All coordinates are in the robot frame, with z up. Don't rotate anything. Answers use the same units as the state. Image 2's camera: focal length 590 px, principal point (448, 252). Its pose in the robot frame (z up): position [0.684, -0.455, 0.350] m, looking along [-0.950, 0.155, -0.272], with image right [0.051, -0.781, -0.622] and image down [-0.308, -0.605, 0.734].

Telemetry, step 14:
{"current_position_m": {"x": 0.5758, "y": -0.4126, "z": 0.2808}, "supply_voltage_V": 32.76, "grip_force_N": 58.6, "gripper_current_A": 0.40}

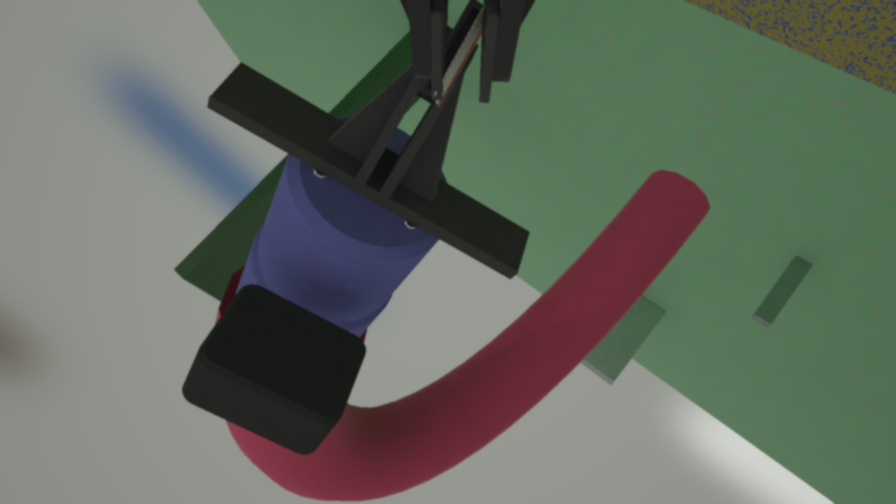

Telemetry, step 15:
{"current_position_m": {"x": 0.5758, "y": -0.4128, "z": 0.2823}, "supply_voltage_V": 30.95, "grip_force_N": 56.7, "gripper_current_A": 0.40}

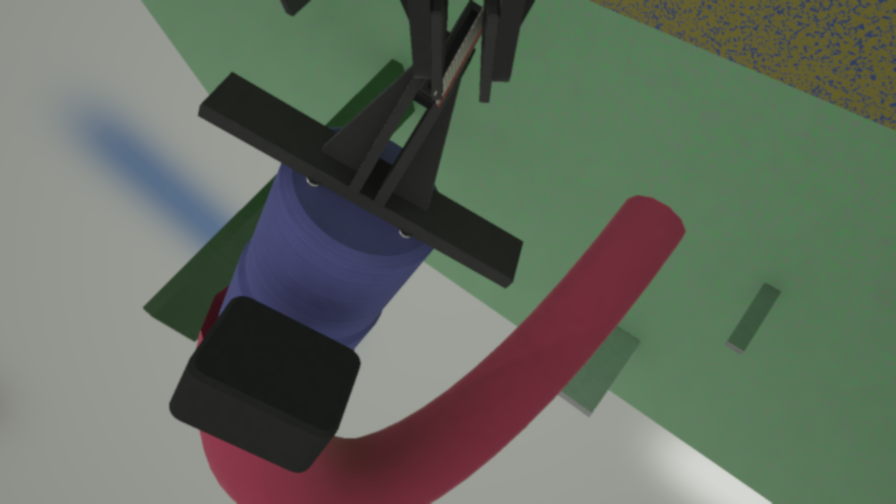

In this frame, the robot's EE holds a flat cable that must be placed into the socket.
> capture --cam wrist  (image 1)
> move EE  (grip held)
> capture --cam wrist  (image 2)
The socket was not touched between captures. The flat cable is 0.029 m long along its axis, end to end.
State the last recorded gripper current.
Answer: 0.40 A

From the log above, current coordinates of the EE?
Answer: {"x": 0.5758, "y": -0.4128, "z": 0.2823}

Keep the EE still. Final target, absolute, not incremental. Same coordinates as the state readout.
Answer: {"x": 0.5758, "y": -0.4128, "z": 0.2823}
